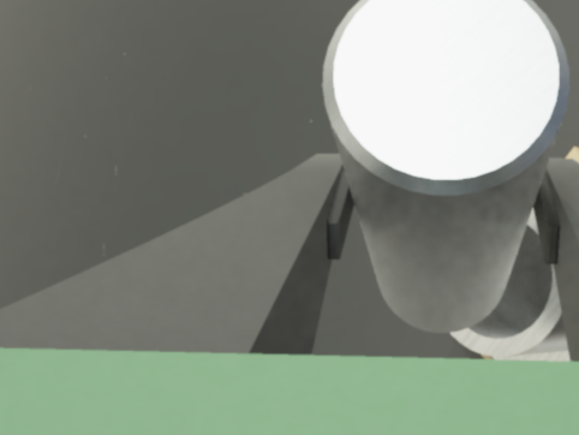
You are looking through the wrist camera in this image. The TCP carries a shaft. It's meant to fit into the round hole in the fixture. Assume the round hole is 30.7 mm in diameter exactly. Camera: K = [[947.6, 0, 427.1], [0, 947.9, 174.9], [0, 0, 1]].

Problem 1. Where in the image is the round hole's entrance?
[496, 276]
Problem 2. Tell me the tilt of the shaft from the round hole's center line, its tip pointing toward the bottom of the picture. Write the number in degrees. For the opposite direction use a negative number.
12
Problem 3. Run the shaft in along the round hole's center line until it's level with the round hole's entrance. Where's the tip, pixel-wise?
[496, 271]
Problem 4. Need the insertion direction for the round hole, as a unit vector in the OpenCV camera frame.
[0.55, 0.12, 0.83]
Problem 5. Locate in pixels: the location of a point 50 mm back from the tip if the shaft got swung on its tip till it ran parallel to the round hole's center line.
[296, 258]
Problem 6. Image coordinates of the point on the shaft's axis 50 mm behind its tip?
[443, 206]
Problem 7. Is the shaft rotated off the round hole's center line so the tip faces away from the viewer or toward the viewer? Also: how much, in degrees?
Away, 32 degrees
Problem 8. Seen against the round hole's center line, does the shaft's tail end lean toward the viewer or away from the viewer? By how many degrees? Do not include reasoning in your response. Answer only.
Toward, 32 degrees
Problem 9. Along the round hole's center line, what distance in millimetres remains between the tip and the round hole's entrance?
25.3 mm
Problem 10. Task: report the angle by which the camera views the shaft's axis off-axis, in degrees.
13 degrees
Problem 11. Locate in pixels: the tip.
[442, 268]
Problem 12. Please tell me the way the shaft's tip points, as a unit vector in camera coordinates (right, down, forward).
[0.01, 0.31, 0.95]
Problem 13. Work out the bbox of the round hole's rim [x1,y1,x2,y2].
[444, 215, 552, 338]
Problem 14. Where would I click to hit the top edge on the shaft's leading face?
[445, 211]
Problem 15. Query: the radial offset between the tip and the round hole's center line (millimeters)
1.1 mm
